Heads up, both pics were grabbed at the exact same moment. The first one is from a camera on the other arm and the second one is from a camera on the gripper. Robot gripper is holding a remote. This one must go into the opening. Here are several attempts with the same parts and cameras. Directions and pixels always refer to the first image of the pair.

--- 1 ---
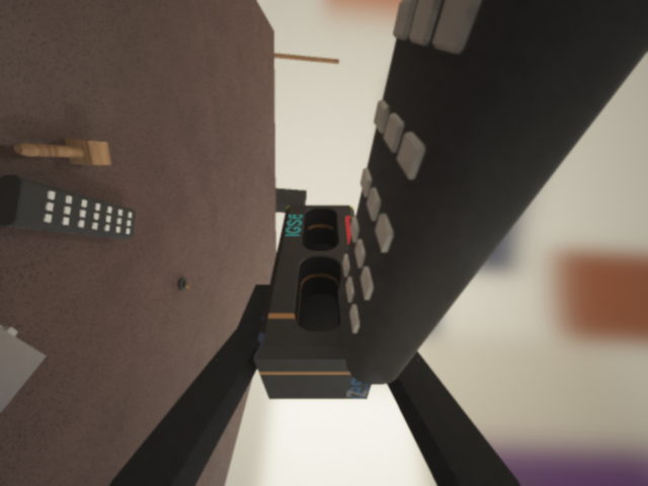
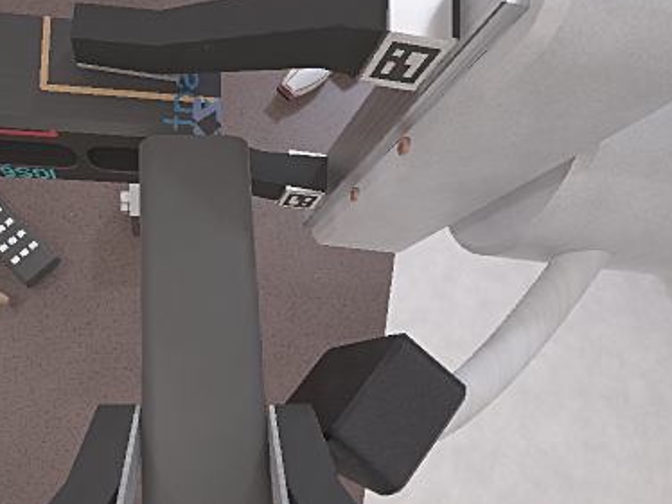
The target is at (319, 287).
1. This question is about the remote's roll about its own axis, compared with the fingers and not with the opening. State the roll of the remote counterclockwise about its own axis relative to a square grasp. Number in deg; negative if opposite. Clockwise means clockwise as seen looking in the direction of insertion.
-4
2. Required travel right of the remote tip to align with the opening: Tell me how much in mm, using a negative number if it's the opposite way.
-15.1
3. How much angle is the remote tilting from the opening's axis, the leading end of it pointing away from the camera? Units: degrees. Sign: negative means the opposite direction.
1
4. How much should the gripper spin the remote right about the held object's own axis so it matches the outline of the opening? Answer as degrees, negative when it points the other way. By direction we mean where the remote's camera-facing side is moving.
-3
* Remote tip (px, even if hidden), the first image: (365, 326)
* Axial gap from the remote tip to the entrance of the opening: 2.1 mm

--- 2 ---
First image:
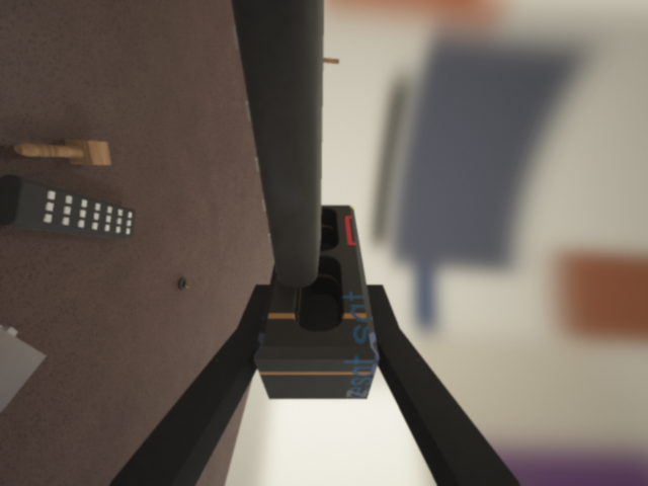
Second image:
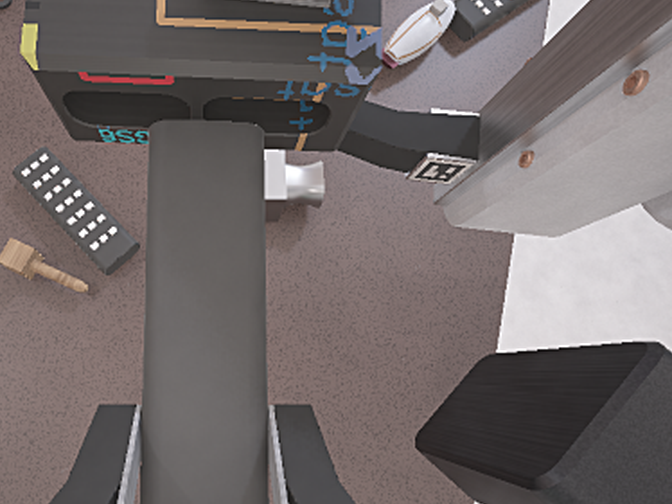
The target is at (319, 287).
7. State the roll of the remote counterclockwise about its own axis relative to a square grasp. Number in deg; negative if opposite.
-3
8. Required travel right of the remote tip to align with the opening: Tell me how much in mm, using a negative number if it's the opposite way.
6.0
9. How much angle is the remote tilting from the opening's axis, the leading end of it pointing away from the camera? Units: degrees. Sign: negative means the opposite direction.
3
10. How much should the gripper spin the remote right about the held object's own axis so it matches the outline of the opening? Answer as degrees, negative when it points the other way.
3
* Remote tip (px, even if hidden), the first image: (300, 255)
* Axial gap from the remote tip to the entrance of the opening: 0.8 mm

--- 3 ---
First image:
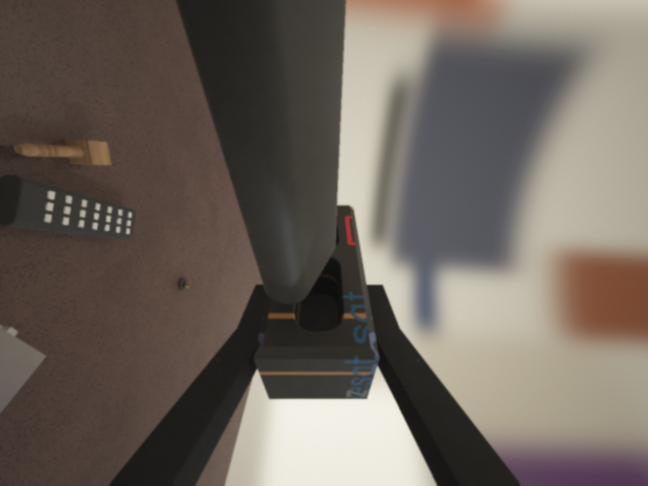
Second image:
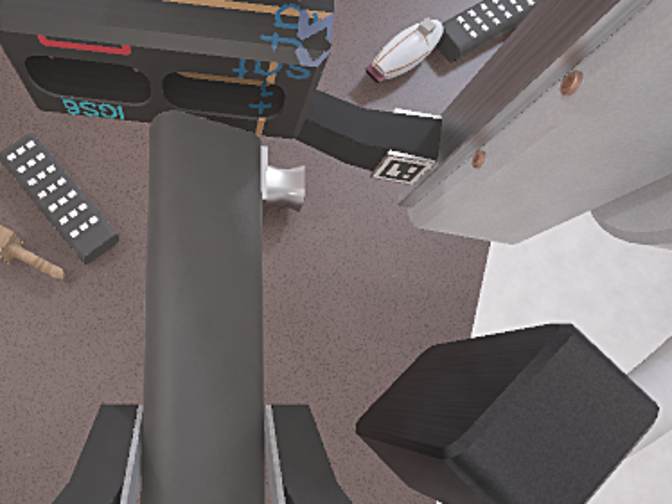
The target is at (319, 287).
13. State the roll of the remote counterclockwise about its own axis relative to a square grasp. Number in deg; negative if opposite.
-27
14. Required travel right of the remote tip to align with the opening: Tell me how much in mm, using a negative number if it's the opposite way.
5.1
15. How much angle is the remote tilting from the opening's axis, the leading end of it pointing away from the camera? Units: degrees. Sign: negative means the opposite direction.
6
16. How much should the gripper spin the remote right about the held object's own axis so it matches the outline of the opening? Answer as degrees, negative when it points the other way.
25
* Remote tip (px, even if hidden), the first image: (302, 264)
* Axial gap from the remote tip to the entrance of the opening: 7.4 mm

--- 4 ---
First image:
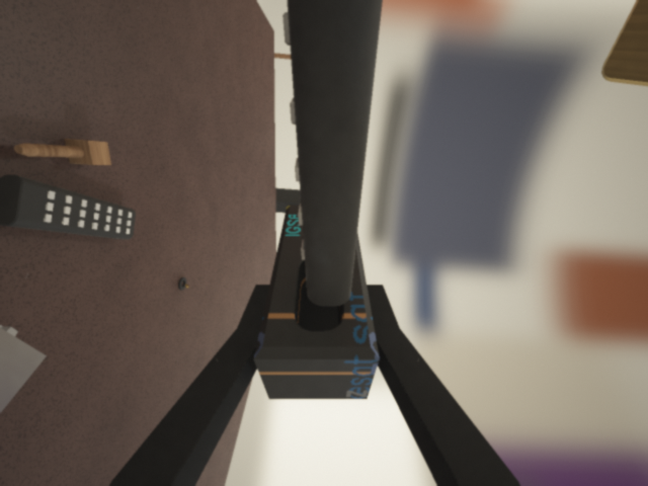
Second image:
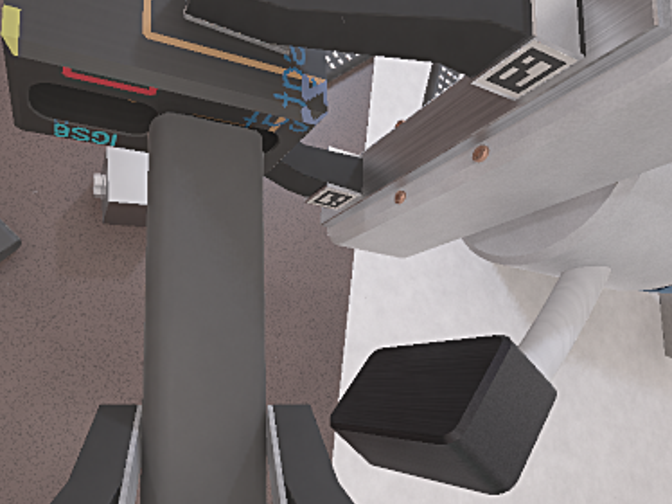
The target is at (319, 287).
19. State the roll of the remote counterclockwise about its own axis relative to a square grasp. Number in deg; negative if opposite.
-20
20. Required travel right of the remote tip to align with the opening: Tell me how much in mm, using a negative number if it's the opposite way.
-3.2
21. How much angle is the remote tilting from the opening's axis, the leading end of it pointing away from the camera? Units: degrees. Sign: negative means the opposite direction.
0
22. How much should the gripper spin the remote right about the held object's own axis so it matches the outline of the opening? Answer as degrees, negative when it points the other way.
0
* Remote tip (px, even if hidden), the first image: (328, 270)
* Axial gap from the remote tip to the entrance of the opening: 1.8 mm

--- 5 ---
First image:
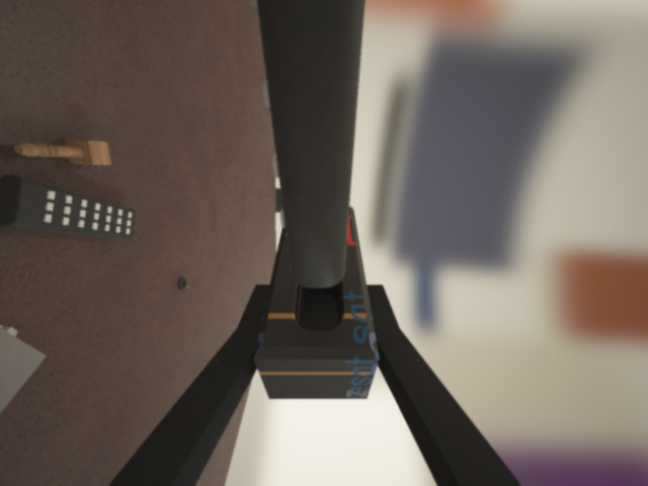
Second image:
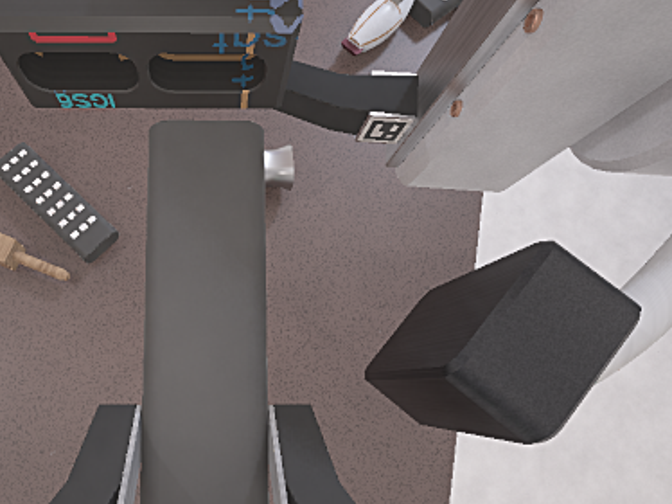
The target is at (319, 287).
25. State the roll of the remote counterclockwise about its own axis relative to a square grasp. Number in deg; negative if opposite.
0
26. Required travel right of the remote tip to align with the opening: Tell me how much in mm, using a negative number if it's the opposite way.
0.0
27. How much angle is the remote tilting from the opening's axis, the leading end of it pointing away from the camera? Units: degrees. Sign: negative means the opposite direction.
0
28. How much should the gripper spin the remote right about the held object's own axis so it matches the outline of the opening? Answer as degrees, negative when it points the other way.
0
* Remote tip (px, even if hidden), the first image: (318, 248)
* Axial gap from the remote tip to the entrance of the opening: 17.7 mm
